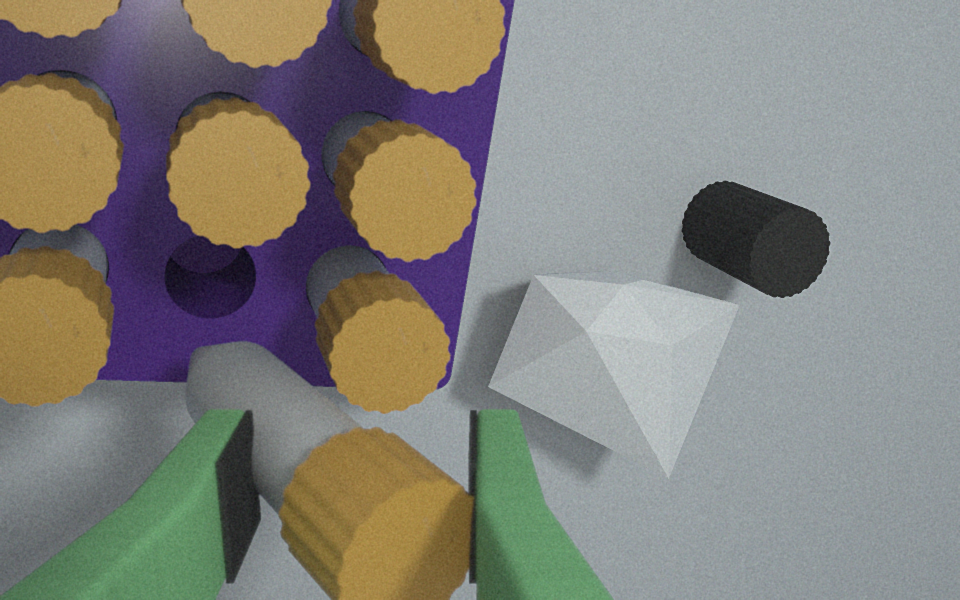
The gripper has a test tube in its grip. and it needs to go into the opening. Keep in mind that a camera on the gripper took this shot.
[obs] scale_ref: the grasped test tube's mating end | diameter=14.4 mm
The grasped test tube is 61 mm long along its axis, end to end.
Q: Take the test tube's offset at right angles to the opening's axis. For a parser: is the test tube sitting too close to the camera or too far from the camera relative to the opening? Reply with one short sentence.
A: It is too far from the camera.

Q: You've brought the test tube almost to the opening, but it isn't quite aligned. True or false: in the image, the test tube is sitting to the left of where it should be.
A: True

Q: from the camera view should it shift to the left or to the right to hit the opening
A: to the right

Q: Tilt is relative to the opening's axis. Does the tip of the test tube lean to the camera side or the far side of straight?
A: It leans to the camera side, by 3°.

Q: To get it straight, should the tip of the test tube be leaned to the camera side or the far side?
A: Lean it 3° to the far side.

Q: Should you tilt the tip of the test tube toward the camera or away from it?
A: away

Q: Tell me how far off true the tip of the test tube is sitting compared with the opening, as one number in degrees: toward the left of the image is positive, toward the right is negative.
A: 18°

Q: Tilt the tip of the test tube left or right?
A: Right
